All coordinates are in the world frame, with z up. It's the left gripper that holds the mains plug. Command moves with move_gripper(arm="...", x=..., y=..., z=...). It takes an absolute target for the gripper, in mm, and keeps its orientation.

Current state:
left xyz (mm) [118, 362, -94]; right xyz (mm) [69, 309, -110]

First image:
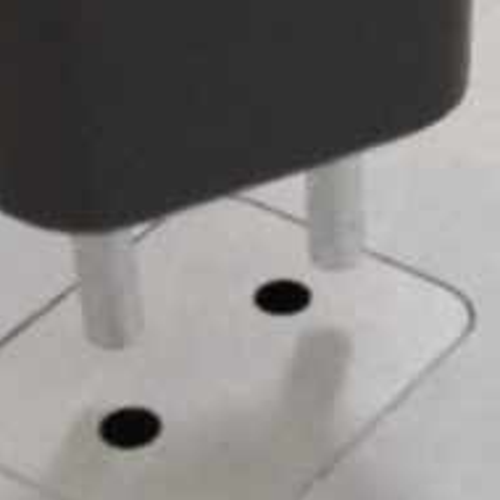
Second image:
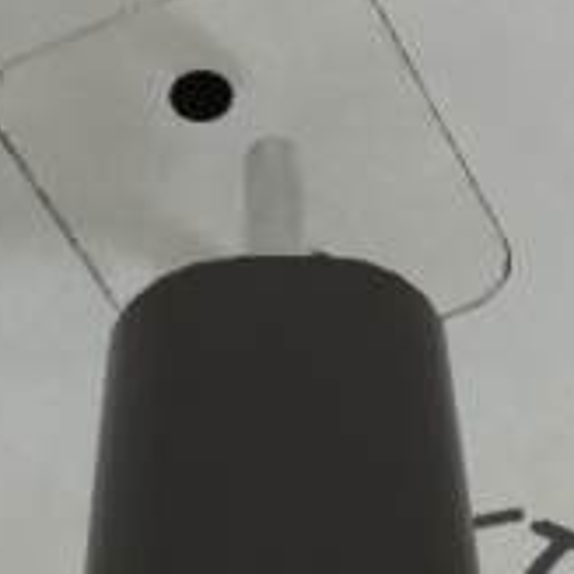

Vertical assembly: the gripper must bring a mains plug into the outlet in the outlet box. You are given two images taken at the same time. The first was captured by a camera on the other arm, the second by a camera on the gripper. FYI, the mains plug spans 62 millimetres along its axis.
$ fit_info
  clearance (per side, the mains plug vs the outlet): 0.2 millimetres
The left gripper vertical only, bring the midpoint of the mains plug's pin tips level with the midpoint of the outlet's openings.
move_gripper(arm="left", x=118, y=362, z=-98)

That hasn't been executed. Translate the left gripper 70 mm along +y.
move_gripper(arm="left", x=118, y=432, z=-94)
